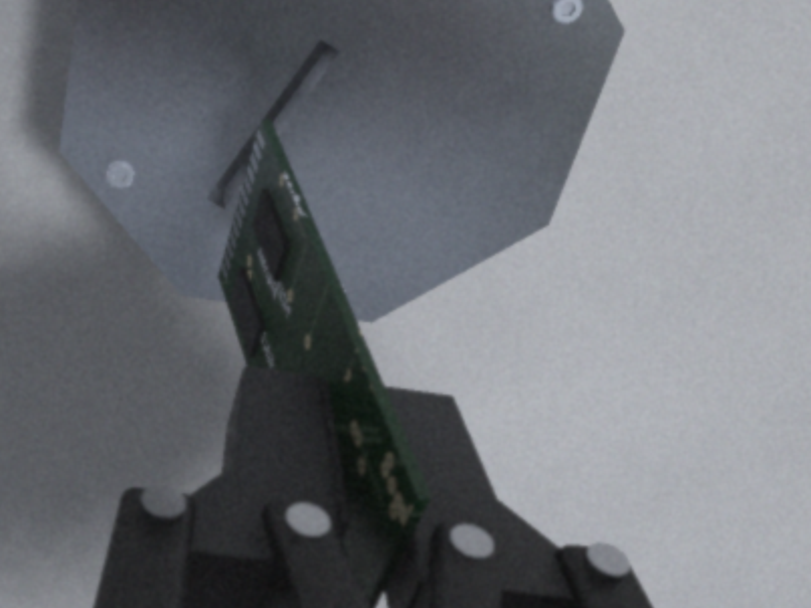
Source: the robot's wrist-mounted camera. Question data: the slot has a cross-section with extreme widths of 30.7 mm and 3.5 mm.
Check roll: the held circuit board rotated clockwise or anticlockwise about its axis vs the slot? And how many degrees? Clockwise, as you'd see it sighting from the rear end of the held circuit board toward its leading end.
anticlockwise, 22°

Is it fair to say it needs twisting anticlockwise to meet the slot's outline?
No

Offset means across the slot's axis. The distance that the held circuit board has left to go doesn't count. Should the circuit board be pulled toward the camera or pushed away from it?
pulled

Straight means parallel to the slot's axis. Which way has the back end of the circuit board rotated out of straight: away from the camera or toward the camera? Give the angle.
Away from the camera, 10°

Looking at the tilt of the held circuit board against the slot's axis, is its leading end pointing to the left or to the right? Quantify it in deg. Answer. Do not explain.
left, 10°

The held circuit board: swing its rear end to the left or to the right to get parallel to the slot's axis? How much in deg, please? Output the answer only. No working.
left, 10°

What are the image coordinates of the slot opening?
(270, 127)

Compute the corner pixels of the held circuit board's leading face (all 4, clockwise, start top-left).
(260, 118), (271, 119), (227, 275), (217, 275)

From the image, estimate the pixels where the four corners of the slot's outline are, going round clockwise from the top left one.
(320, 39), (340, 51), (224, 209), (205, 198)

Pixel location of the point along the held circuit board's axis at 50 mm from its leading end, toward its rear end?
(334, 449)

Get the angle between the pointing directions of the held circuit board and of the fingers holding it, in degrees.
12°

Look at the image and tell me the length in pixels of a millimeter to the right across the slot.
6.6

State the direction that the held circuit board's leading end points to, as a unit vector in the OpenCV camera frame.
[-0.18, -0.69, 0.70]

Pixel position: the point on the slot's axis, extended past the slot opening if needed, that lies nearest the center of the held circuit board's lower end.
(273, 154)

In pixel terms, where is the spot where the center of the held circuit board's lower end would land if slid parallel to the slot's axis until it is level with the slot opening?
(240, 173)
